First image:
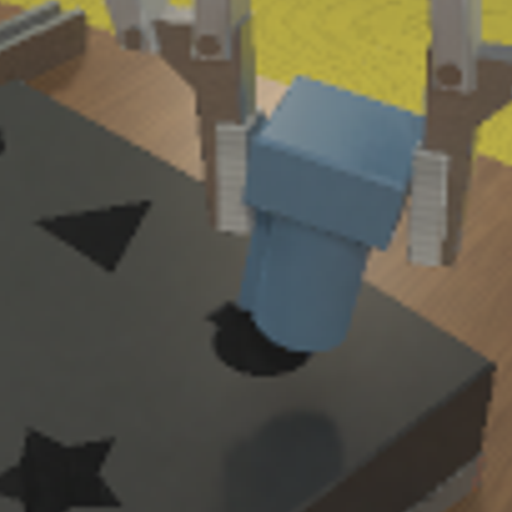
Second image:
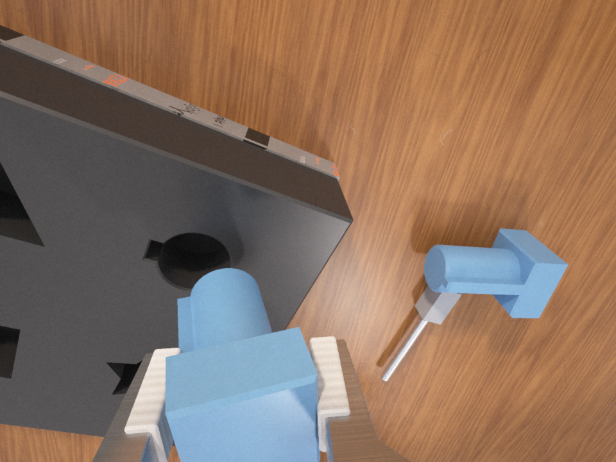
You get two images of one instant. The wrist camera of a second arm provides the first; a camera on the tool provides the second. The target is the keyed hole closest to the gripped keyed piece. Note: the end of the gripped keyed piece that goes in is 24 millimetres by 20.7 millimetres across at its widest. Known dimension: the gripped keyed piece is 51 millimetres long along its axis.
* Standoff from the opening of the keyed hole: 11.1 mm
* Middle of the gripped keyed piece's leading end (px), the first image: [299, 324]

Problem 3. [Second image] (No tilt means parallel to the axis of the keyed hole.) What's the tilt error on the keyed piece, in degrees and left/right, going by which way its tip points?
8° left

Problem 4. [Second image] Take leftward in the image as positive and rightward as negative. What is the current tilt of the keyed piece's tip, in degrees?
8°

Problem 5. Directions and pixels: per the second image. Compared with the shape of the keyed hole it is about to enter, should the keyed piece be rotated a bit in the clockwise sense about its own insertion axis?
Yes

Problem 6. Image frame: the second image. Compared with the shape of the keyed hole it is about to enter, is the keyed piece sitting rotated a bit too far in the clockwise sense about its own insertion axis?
No
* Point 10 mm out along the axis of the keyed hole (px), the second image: [191, 284]
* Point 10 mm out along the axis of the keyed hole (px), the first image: [264, 306]

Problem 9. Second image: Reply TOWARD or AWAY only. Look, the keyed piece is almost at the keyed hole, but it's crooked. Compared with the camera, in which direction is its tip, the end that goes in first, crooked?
AWAY
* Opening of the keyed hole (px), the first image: [264, 339]
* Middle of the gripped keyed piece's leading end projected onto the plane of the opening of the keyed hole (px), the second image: [226, 271]
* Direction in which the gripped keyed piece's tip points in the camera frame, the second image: [-0.28, -0.48, 0.83]
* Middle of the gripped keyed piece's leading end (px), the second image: [225, 294]
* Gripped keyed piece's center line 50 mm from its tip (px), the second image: [252, 440]

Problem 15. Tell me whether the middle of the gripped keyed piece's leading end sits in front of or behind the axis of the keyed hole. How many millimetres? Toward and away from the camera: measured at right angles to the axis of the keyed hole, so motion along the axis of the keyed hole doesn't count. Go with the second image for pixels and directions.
Behind, 2.1 mm
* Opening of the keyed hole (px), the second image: [194, 263]
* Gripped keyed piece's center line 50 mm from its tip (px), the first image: [347, 129]
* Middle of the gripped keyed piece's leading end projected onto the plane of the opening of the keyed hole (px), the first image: [298, 361]
